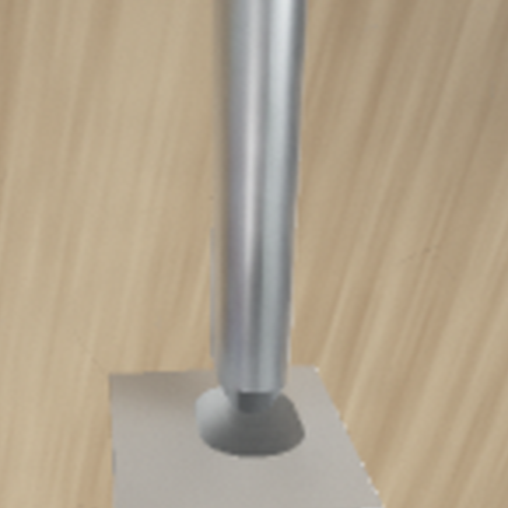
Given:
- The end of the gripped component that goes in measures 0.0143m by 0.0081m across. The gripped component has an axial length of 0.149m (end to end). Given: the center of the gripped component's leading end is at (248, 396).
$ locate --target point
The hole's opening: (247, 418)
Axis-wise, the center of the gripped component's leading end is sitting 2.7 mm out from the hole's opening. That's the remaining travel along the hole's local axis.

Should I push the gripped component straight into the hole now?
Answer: Yes. It's lined up and straight, so slide it straight in.
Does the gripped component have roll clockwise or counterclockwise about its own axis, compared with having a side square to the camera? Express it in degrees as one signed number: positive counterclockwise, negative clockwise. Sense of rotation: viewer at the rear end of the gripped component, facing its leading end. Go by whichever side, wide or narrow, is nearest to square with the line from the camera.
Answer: 9
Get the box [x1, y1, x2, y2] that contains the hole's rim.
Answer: [193, 384, 304, 457]
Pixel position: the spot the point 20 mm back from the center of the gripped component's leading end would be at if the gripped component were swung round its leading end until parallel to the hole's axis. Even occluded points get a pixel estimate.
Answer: (252, 225)
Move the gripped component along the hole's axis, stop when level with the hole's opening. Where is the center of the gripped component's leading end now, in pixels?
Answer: (247, 417)
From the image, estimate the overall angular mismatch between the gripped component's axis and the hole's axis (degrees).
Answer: 0
